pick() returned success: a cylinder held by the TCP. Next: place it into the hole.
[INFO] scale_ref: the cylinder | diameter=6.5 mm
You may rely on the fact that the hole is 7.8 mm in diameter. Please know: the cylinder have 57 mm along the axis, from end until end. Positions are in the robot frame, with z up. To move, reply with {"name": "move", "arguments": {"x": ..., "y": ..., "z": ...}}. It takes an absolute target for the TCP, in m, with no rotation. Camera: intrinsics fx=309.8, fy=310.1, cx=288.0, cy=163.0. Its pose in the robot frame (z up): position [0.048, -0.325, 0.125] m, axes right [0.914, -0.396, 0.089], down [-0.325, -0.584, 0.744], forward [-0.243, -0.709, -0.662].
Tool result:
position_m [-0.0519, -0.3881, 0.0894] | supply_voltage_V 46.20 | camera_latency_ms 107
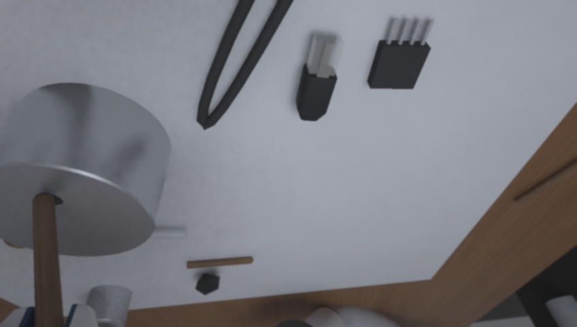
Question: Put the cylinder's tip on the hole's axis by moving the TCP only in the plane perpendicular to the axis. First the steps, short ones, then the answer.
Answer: Now at [-0.0519, -0.3881, 0.0894]
Move by [-0.0015, -0.0039, 0.0000]
x: -0.0519 - 0.0015 = -0.0534
y: -0.3881 - 0.0039 = -0.3920
z: 0.0894 + 0.0000 = 0.0894
So: {"name": "move", "arguments": {"x": -0.0534, "y": -0.3920, "z": 0.0894}}
